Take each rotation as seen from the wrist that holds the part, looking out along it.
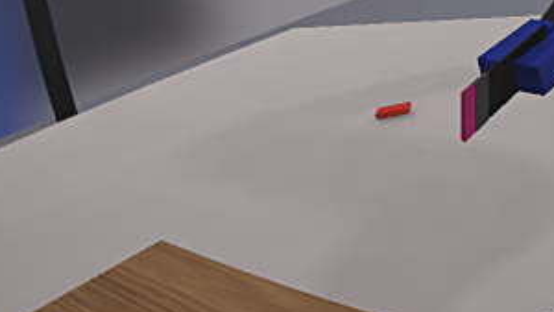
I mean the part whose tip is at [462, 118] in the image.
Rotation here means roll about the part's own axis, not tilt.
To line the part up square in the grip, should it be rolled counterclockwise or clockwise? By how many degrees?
Clockwise, 15.8 deg
